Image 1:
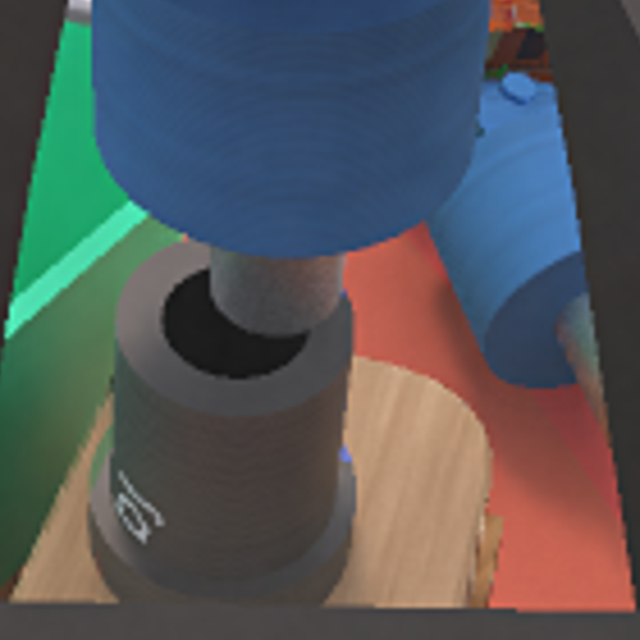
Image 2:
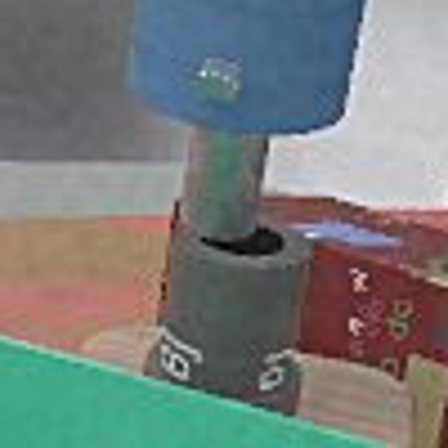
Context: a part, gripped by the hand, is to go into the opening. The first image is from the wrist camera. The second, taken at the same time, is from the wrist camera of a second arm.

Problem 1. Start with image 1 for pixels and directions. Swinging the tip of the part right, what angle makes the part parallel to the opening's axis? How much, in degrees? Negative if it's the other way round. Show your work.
Tip at (275, 287)
30 mm back along its center line: (289, 35)
If it were straight, that would be at (298, 32)
The difference has a component of 8.8 px left
At about 11.95 px/mm, that's 8.8 / 11.95 = 0.7 mm
Its rear end leans asin(0.7 / 30) = 1° that way, so its tip points right
So: -1
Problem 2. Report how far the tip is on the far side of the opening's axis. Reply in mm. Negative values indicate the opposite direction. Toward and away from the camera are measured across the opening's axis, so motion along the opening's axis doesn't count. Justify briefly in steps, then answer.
Image 1: tip at (275, 287), opening at (235, 320)
Image 2: tip at (216, 225), opening at (242, 238)
Let g be the gap along the axis, d the offset away from image 1's camera, and s the offset to the right in image 1
s ≈ 3.4 mm
In image 1 it looks 3.1 mm out along the axis: 0.68 g + 0.73 d - 0.01 s = 3.1
In image 2 it looks 1.5 mm out along the axis: 0.93 g - 0.05 d + 0.38 s = 1.5
Solving: g = 0.4 mm, d = 3.9 mm
So: 3.9
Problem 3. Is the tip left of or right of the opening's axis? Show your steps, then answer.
Tip at (275, 287), opening at (235, 320)
Gap along the axis ≈ 0.5 mm
Pushed straight in, it lands at (275, 290)
Its miss has a component of 37.1 px right
Scale that way ≈ 11.05 px/mm
Offset = 37.1 / 11.05 = 3.4 mm
So: Right
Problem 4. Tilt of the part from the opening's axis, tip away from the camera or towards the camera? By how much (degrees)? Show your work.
Tip at (275, 287)
30 mm back along its center line: (289, 35)
If it were straight, that would be at (298, 32)
The difference has a component of 3.5 px towards the camera
At about 7.73 px/mm, that's 3.5 / 7.73 = 0.5 mm
Its rear end leans asin(0.5 / 30) = 1° that way, so its tip points away from the camera
So: Away, 1°
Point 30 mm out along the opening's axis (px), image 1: (254, 64)
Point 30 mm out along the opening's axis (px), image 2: (269, 44)
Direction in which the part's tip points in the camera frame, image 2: [-0.11, 0.80, 0.58]
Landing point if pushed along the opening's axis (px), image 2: (216, 227)
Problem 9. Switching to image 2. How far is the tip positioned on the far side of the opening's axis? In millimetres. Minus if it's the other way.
2.9
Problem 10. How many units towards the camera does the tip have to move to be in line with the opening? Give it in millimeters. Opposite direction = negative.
2.9
